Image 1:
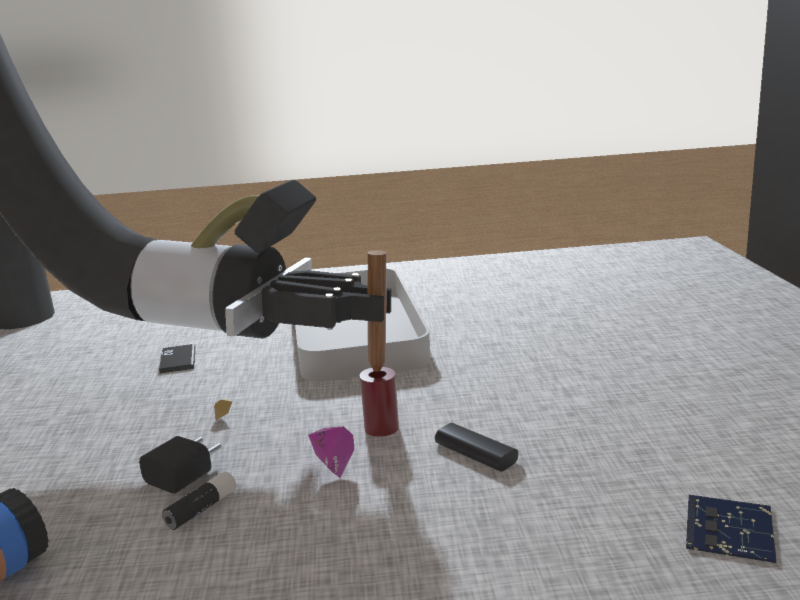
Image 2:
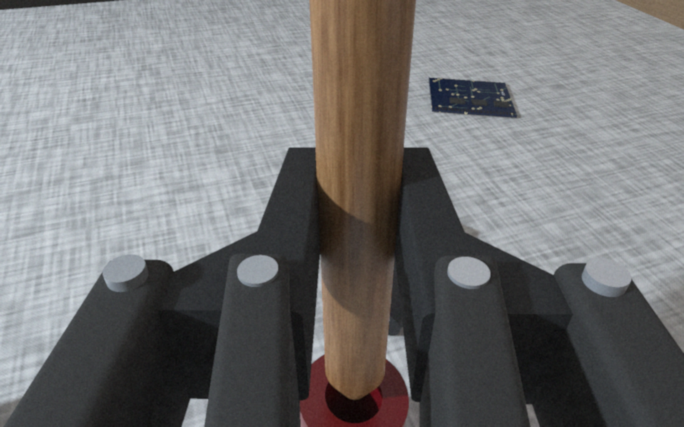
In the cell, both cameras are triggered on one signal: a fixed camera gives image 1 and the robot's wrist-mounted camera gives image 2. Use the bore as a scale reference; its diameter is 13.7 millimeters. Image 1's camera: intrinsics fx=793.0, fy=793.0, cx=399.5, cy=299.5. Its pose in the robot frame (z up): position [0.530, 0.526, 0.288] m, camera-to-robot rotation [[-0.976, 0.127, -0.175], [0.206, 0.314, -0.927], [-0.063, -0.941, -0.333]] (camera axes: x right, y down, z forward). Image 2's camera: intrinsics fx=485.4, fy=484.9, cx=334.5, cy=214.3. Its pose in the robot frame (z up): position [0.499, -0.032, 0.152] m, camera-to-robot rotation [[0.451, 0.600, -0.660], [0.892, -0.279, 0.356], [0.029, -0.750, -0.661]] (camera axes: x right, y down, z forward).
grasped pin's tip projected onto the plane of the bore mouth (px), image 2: (353, 395)

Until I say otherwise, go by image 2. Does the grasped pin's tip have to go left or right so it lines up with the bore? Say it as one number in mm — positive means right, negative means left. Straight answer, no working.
0
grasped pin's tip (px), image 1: (376, 370)
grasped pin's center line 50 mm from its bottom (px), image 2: (358, 219)
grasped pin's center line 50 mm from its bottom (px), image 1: (376, 305)
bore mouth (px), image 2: (353, 395)

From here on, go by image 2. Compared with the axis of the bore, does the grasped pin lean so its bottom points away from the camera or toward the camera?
toward
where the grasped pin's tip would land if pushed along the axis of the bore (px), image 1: (377, 374)
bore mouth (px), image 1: (377, 374)
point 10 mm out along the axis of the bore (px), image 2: (356, 372)

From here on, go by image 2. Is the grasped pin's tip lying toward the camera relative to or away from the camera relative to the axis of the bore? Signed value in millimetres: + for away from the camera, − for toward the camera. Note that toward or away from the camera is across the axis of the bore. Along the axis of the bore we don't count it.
0
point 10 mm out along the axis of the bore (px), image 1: (376, 361)
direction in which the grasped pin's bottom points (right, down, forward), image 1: [-0.01, 0.95, 0.31]
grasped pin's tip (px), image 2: (354, 388)
